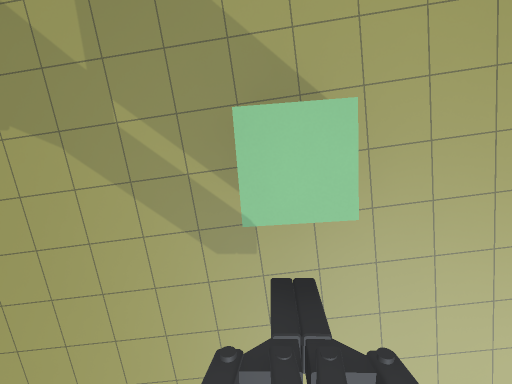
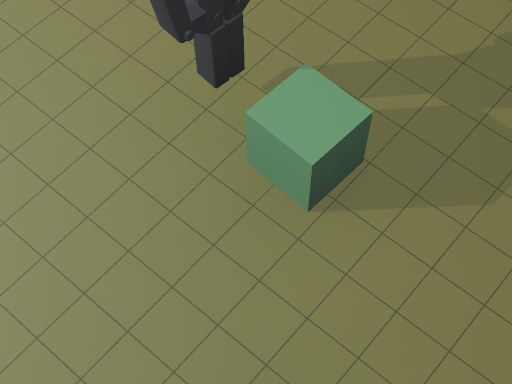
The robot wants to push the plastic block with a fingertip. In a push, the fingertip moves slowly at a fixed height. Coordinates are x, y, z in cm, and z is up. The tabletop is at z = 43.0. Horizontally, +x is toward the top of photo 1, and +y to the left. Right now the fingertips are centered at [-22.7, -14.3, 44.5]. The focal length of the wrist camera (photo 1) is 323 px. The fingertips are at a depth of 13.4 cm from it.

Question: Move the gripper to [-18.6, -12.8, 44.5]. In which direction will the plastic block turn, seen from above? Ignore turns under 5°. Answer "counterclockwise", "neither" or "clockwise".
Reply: clockwise

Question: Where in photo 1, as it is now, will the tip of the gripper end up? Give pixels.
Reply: [257, 196]

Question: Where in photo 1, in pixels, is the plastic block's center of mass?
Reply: [292, 158]

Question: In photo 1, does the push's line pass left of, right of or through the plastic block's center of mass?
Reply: Left of it
